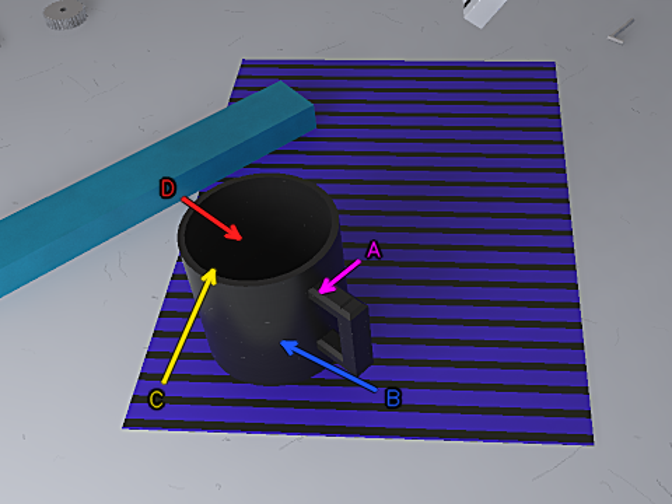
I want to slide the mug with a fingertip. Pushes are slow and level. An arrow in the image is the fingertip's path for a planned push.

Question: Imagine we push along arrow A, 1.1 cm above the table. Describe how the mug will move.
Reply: It slides along with almost no turn.
